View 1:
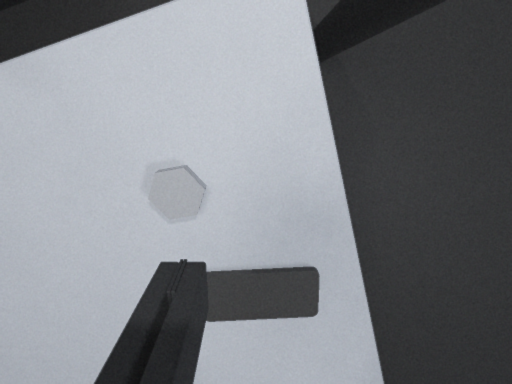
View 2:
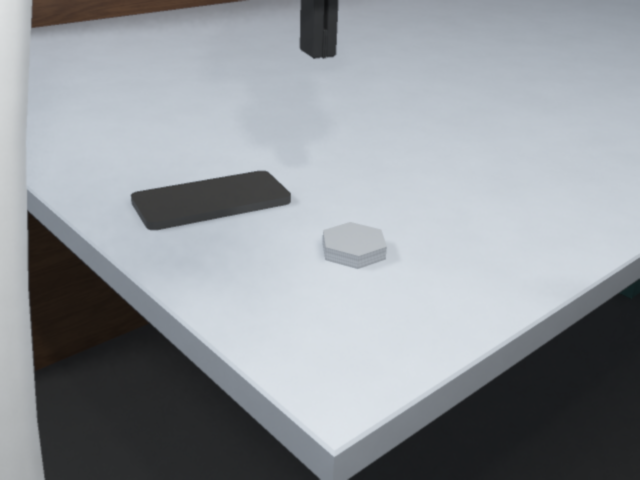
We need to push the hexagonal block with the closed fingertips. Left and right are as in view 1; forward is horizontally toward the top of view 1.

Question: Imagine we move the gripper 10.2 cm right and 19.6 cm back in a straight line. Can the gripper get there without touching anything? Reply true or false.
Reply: true
